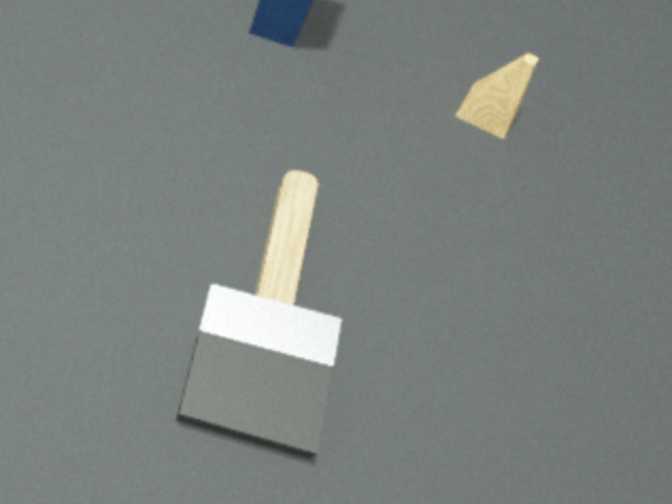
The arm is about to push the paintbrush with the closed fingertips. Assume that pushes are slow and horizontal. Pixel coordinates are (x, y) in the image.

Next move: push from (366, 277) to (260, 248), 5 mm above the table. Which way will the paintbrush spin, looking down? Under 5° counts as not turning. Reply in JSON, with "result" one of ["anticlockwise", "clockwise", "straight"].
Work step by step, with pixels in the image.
In the image, it goes mostly left.
The center of mass is at (267, 327).
The push's line passes above the center of mass.
Pushing left, above the center of mass, turns it counterclockwise.
Answer: {"result": "anticlockwise"}
